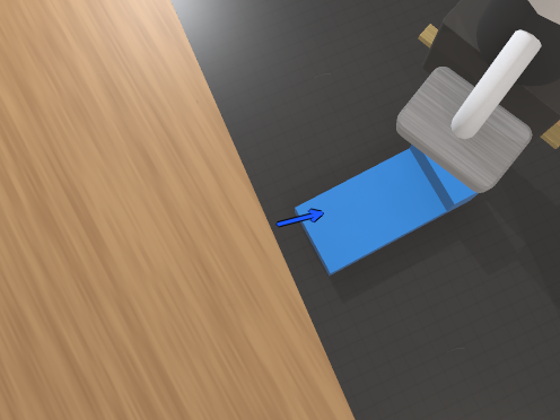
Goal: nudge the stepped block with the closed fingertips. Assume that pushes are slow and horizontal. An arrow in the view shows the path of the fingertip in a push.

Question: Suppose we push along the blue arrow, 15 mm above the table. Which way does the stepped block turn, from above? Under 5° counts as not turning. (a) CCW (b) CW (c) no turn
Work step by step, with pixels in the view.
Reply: The push goes from (278, 224) to (320, 213).
In the view, it goes mostly right.
The center of mass is at (397, 196).
The push's line passes through the center of mass.
Pushing right, through the center of mass, slides it with almost no turn.
Answer: c
